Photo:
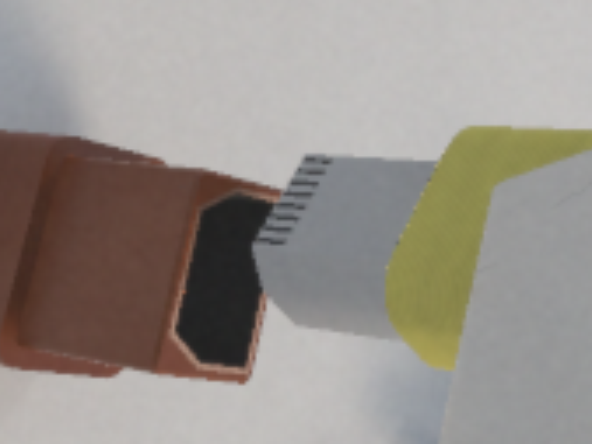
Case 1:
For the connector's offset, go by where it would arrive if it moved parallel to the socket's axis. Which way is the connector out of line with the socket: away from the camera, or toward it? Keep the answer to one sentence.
It is out of line away from the camera.
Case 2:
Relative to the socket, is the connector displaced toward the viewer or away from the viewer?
Away from the viewer
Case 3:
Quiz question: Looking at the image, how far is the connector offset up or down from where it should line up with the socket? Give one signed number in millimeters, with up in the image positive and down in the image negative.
+5.3 mm
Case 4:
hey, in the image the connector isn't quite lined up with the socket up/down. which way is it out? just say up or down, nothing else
up
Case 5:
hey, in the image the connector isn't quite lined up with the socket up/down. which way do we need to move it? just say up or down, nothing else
down
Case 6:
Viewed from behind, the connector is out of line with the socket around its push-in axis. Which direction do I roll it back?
Counterclockwise
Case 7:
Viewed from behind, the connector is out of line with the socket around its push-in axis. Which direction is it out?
Clockwise
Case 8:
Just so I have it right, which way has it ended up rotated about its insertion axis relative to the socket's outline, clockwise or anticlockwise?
Clockwise
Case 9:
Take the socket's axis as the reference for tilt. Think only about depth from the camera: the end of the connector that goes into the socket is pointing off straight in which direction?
Away from the camera
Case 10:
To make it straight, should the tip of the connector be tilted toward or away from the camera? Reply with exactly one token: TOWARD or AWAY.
TOWARD
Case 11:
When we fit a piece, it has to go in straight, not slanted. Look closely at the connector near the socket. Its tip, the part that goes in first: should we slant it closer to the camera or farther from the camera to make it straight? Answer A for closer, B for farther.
A
